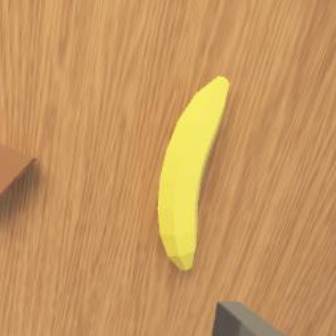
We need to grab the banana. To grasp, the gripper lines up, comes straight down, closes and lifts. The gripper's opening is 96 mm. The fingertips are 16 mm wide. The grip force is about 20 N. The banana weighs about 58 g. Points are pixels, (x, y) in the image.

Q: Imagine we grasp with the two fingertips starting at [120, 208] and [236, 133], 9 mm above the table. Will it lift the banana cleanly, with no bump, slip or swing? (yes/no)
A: yes
